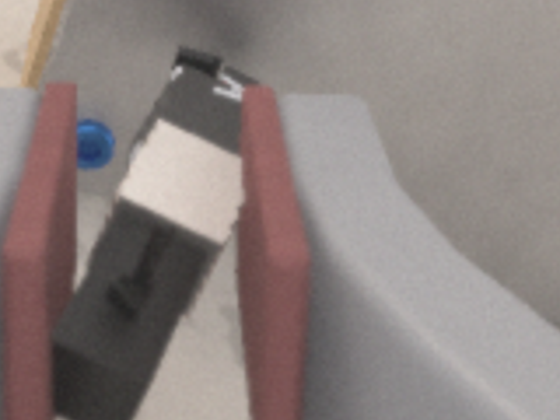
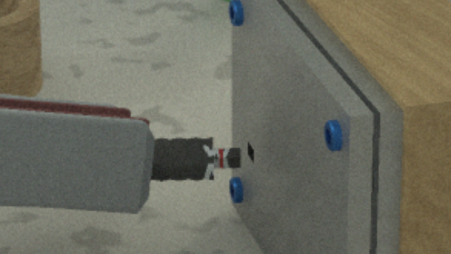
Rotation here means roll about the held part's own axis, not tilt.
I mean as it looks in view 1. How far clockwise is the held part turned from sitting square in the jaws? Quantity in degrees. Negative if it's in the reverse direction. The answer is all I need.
20
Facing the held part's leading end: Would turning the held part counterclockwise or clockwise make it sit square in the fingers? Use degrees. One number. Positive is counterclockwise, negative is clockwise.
-20
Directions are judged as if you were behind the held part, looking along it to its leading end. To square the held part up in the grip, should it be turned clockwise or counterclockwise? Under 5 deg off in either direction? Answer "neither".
counterclockwise
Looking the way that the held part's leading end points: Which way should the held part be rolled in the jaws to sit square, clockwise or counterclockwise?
counterclockwise
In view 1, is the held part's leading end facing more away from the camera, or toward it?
away
